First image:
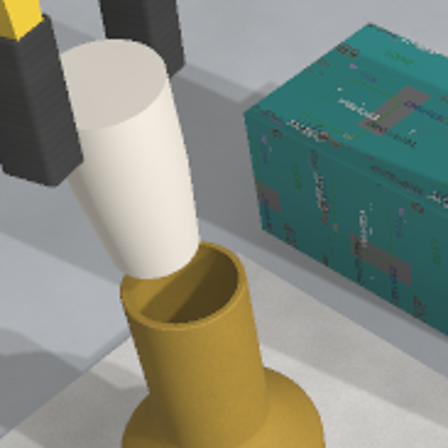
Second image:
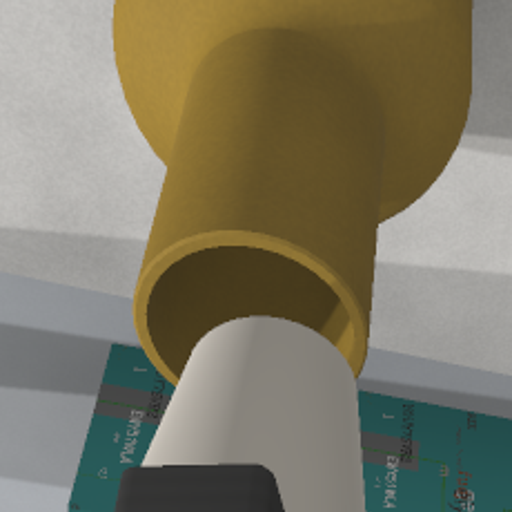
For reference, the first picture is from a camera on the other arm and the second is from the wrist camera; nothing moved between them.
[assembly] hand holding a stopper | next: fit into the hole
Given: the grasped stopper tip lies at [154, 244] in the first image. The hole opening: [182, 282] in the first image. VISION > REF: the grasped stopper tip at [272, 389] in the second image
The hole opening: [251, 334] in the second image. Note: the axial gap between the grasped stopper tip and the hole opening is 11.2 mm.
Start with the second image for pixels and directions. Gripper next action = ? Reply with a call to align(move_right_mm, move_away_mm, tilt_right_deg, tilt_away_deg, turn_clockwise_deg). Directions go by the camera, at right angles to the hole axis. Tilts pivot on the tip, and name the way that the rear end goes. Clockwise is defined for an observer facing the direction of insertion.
align(-3.3, 2.5, 1, 4, 0)
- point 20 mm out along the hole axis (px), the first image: [166, 214]
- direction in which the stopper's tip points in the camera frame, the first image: [0.08, 0.58, 0.81]
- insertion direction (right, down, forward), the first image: [0.04, 0.63, 0.77]
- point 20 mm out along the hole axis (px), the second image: [231, 454]
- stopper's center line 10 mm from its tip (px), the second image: [262, 447]
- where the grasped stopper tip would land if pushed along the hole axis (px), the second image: [282, 324]
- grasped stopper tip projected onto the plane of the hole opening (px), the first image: [164, 282]
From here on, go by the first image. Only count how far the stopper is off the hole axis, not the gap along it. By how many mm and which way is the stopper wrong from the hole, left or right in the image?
3.9 mm left
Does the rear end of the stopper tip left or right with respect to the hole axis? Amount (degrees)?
3.2° left
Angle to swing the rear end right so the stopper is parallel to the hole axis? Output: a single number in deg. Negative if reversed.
3.2
